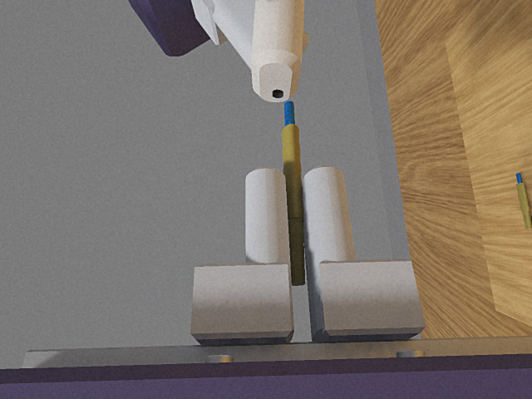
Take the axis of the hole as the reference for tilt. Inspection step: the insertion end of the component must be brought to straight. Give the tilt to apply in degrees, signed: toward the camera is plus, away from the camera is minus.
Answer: 6°
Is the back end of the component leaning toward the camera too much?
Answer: Yes
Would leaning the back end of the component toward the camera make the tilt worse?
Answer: Yes
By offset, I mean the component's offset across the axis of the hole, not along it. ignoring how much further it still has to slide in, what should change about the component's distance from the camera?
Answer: make it closer
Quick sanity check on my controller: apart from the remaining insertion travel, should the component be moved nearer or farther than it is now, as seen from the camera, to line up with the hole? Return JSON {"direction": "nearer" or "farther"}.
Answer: {"direction": "nearer"}
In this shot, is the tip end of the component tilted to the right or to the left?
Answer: It's tilted to the left.
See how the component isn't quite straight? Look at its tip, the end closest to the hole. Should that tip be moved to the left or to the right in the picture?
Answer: Right
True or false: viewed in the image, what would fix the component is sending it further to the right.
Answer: False
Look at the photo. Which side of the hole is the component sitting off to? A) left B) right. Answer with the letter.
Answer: B
